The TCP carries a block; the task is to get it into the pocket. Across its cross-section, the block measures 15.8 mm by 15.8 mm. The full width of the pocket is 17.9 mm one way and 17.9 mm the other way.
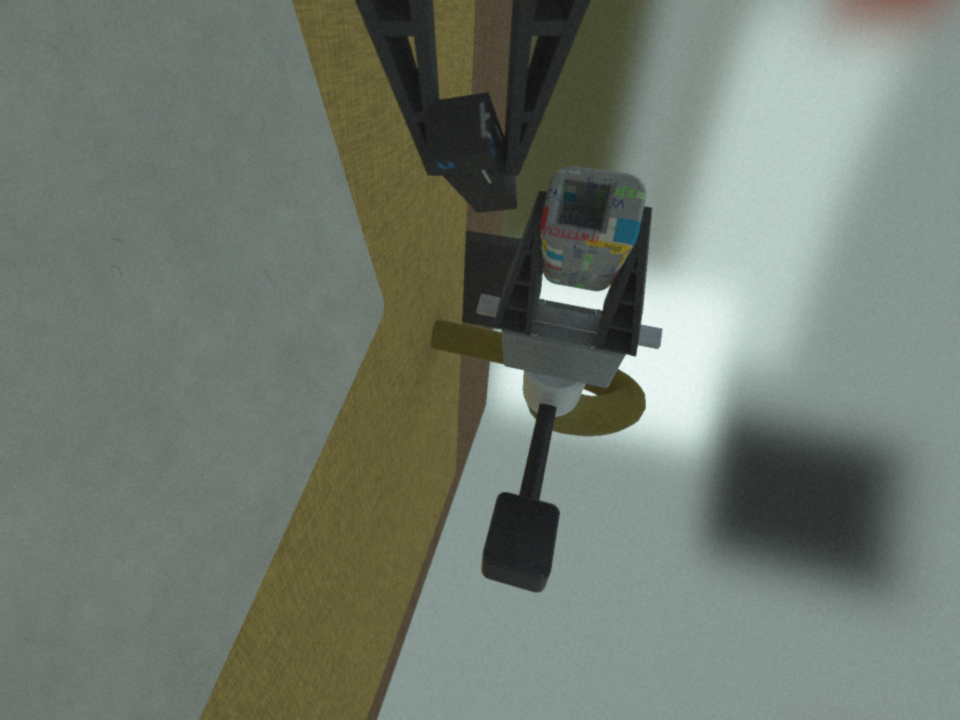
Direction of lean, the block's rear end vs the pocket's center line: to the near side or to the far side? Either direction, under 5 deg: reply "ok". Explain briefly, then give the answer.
Tip at (496, 190)
50 mm back along its center line: (471, 149)
If it were straight, that would be at (477, 118)
The difference has a component of 28.9 px to the near side
At about 3.33 px/mm, that's 28.9 / 3.33 = 8.7 mm
Its rear end leans asin(8.7 / 50) = 10° that way, so its tip points to the far side
So: Near side
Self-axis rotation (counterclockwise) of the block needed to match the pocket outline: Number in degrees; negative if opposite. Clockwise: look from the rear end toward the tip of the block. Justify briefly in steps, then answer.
Across its tip, its midline runs from (478, 192) to (514, 188)
Matched to the pocket, that would run from (478, 187) to (513, 193)
So it's rolled about 14° counterclockwise
So: -14
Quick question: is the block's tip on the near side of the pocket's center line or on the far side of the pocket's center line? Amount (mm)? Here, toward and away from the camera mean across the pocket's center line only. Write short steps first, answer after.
Tip at (496, 190), pocket at (583, 202)
Gap along the axis ≈ 1.7 mm
Pushed straight in, it lands at (496, 192)
Its miss has a component of 18.4 px to the far side
Scale that way ≈ 2.5 px/mm
Offset = 18.4 / 2.5 = 7.4 mm
So: Far side, 7.4 mm
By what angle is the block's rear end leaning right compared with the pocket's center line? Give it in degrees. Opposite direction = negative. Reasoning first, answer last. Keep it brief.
Tip at (496, 190)
50 mm back along its center line: (471, 149)
If it were straight, that would be at (477, 118)
The difference has a component of 7.3 px left
At about 3.46 px/mm, that's 7.3 / 3.46 = 2.1 mm
Its rear end leans asin(2.1 / 50) = 2° that way, so its tip points right
So: -2
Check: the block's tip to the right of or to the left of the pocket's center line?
Left
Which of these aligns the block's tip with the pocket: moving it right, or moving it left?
Right
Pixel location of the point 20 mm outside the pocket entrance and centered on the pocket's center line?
(587, 179)
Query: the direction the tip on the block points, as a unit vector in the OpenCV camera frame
[0.18, -0.10, 0.98]
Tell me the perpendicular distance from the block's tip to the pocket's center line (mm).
34.0 mm
